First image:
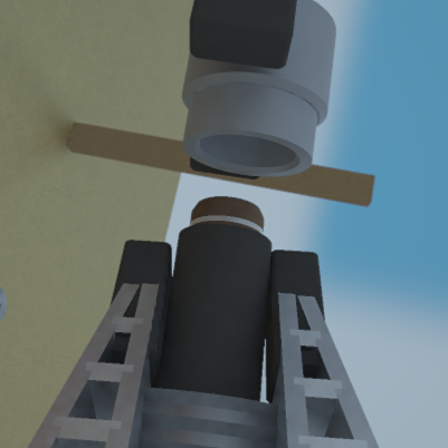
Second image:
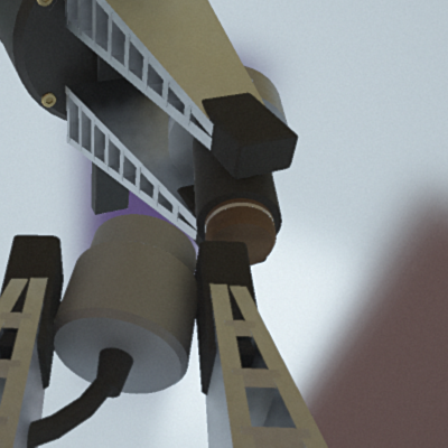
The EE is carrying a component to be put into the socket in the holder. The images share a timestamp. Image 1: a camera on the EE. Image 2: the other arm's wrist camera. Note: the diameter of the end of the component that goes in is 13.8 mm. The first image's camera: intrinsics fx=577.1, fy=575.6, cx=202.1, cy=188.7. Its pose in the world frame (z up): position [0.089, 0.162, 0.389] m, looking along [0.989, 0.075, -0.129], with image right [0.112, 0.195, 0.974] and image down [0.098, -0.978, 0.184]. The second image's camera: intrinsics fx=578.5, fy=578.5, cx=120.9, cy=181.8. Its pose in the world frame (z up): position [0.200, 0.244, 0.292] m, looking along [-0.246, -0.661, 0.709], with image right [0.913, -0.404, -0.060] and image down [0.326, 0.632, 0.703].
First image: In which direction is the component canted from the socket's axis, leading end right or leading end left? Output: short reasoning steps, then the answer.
Leading end at (228, 209)
30 mm back along its center line: (210, 374)
If it were straight, that would be at (203, 374)
The difference has a component of 6.9 px right
At about 5.86 px/mm, that's 6.9 / 5.86 = 1.2 mm
Its back end leans asin(1.2 / 30) = 2° that way, so its leading end points left
Answer: Left
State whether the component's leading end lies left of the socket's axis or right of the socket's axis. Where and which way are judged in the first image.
Left
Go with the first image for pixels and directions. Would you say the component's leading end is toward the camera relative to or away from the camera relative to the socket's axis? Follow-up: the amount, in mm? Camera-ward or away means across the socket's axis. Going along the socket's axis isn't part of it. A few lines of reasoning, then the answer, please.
The first image: leading end at (228, 209), socket at (246, 155)
The second image: leading end at (241, 246), socket at (143, 252)
Let g be the gap along the axis, d the offset away from the first image's camera, and s the offset to the right in the first image
s ≈ -1.7 mm
In the first image it looks 10.6 mm out along the axis: 0.94 g + 0.33 d = 10.6
In the second image it looks 18.2 mm across the axis (right is positive): 0.99 d + 0.13 s = 18.2
Solving: g = 4.7 mm, d = 18.6 mm
Answer: Away, 18.6 mm
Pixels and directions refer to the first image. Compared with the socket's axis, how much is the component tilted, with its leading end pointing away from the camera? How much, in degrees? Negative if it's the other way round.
9
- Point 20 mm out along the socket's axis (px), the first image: (228, 279)
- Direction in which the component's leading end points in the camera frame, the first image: [0.12, -0.90, 0.41]
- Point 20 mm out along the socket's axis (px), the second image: (161, 186)
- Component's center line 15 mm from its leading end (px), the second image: (235, 196)
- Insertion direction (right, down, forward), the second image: [-0.22, 0.64, -0.73]
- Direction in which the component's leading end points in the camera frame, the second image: [-0.07, 0.63, -0.77]
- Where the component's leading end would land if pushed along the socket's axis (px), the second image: (239, 263)
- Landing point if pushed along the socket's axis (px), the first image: (232, 186)
